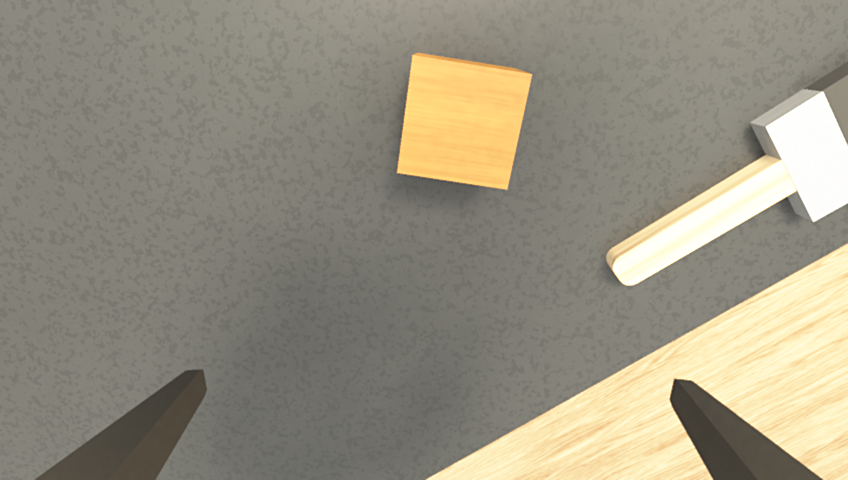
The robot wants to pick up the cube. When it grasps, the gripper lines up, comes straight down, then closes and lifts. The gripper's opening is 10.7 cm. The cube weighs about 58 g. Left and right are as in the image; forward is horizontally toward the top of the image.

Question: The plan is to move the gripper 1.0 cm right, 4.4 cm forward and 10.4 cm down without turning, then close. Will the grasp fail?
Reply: Yes.

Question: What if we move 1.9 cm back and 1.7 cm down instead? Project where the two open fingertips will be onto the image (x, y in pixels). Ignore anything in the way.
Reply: [241, 400] and [633, 408]
